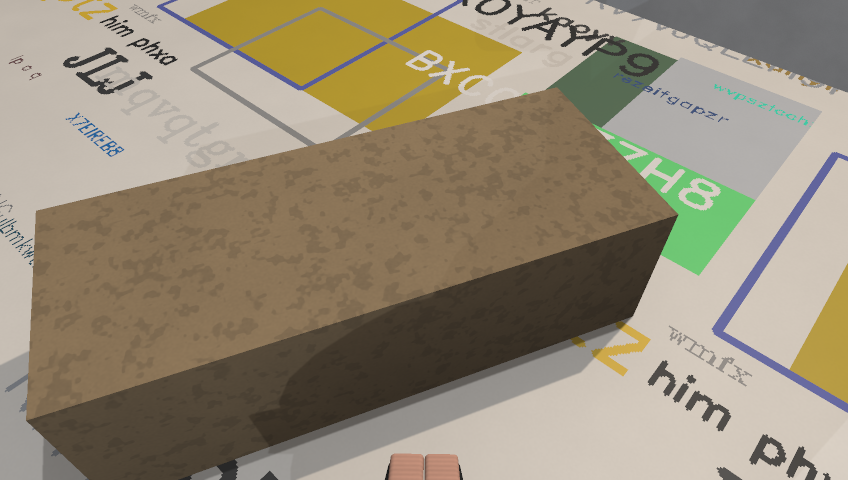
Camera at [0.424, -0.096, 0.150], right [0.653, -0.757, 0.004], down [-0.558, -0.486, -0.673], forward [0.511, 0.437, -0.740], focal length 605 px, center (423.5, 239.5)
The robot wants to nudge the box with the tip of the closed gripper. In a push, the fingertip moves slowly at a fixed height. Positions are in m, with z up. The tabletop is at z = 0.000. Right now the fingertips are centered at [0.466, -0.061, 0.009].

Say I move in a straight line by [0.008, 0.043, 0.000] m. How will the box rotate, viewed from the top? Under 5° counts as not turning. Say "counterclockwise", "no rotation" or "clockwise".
clockwise

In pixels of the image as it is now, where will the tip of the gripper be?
[323, 344]

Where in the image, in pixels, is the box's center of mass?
[363, 268]

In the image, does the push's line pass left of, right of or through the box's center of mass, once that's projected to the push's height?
Left of it
